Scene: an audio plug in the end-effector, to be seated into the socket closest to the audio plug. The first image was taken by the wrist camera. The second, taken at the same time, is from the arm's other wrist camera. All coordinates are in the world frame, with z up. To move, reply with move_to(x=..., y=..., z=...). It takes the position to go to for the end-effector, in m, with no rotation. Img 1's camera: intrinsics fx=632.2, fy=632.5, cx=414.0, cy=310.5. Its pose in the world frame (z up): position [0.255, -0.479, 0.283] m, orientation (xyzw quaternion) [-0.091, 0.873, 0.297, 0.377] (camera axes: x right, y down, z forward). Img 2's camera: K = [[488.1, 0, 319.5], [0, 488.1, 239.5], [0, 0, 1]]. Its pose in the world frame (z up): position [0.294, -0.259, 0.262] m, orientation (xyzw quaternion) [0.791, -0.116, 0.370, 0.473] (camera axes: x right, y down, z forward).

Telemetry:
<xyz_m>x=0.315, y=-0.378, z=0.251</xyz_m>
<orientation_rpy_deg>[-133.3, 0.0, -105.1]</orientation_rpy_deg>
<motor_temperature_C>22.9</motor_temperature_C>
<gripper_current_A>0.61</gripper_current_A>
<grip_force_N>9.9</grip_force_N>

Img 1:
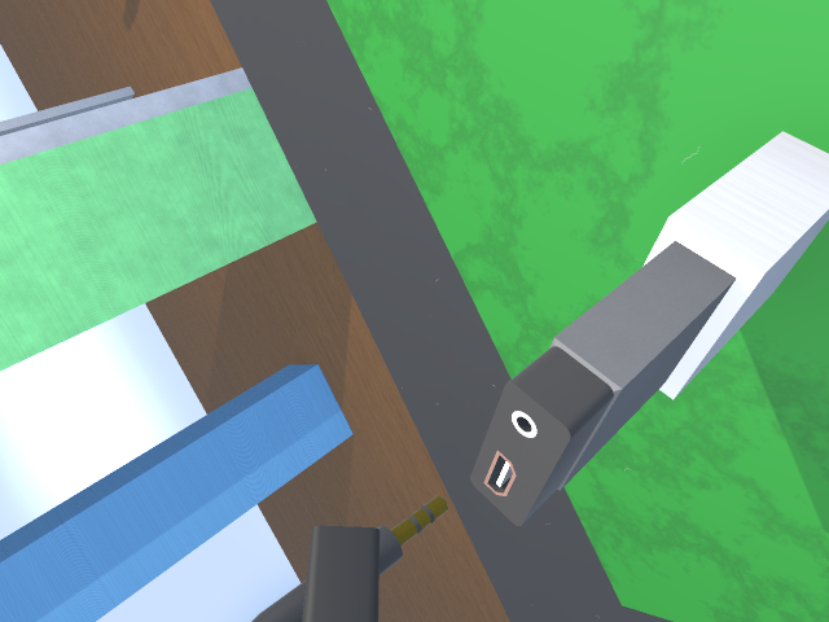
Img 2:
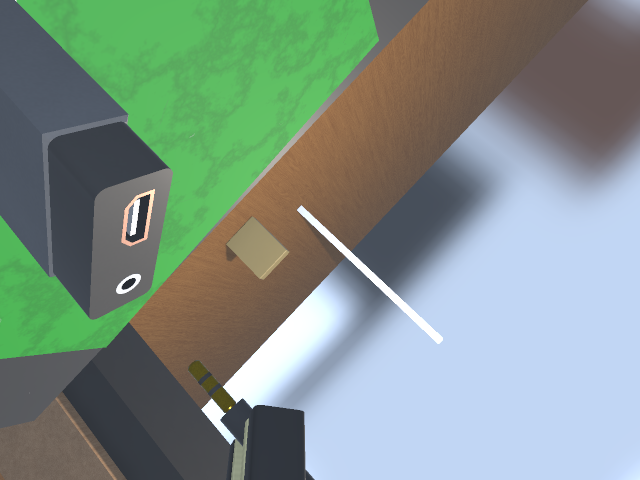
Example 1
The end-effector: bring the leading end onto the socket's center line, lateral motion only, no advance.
move_to(x=0.316, y=-0.378, z=0.251)
